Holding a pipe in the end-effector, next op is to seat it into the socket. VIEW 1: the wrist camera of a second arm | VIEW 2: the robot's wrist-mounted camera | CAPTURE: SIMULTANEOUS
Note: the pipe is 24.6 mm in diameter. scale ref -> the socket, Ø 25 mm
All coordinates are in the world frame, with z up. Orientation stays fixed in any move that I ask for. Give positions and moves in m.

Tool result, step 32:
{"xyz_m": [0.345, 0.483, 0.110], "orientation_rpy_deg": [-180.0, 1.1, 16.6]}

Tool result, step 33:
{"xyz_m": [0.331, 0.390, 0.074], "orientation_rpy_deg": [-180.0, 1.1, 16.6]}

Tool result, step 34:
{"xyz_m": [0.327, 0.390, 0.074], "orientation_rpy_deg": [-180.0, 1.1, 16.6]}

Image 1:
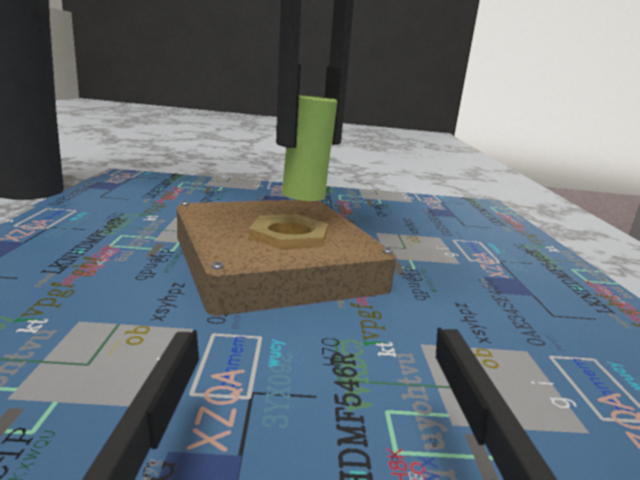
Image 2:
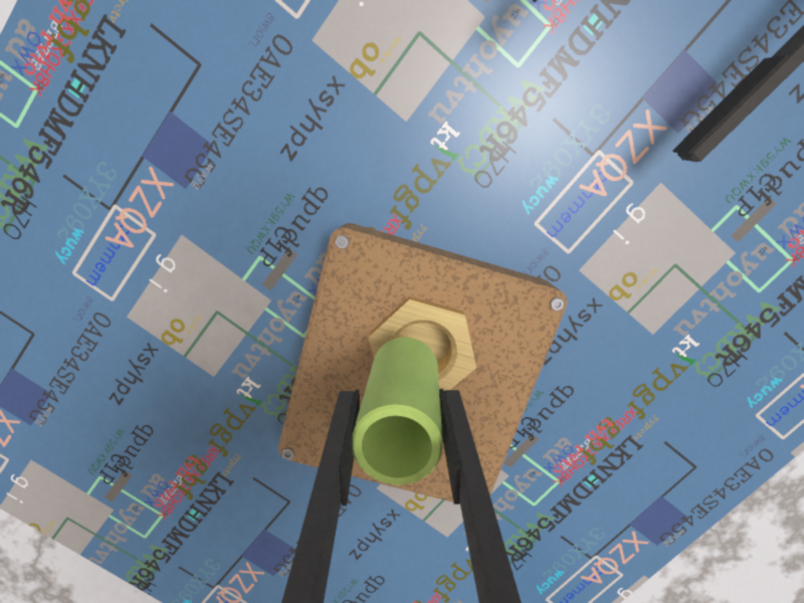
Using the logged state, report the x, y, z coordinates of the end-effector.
[0.327, 0.390, 0.074]
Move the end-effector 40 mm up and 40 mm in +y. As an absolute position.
[0.327, 0.430, 0.114]
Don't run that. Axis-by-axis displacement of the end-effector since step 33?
[-0.004, 0.000, 0.000]
